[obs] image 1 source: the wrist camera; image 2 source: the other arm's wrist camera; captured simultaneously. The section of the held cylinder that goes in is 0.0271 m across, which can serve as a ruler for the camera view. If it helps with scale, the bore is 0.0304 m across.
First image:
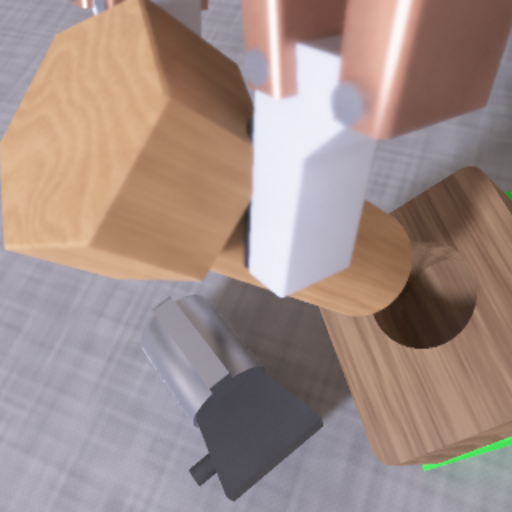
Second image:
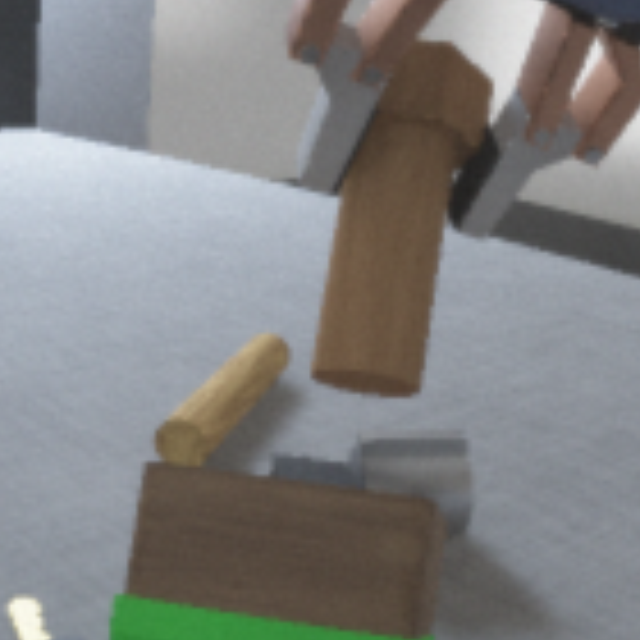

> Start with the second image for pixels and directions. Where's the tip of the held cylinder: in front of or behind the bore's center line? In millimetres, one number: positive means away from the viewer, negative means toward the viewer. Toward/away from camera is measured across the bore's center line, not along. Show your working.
The second image: tip at (365, 383), bore at (331, 498)
The first image: tip at (359, 261), bore at (420, 293)
Let g be the gap along the axis, d the offset away from the second image's camera, and s the offset to the right in the second image
s ≈ 3.9 mm
In the second image it looks 28.4 mm out along the axis: 1.0 g - 0.09 d = 28.4
In the first image it looks -0.8 mm across the axis (down is positive): 0.88 d - 0.48 s = -0.8
Solving: g = 28.5 mm, d = 1.2 mm
So: 1.2
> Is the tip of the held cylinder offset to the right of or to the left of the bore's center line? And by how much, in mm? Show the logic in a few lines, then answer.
Tip at (365, 383), bore at (331, 498)
Gap along the axis ≈ 28.6 mm
Pushed straight in, it lands at (347, 501)
Its miss has a component of 16.4 px to the right
Scale that way ≈ 4.24 px/mm
Offset = 16.4 / 4.24 = 3.9 mm
So: right, 3.9 mm
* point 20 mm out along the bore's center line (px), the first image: (387, 278)
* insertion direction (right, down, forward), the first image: [0.65, 0.28, 0.71]
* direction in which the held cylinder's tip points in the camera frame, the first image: [0.65, 0.28, 0.71]
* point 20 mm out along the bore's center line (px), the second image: (343, 415)
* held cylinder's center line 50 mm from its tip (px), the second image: (395, 192)
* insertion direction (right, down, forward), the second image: [-0.13, 0.98, -0.15]
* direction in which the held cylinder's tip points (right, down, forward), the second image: [-0.13, 0.98, -0.15]
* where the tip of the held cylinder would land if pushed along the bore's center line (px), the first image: (409, 284)
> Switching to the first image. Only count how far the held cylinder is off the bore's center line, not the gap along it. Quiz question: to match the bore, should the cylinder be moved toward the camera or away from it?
Toward it
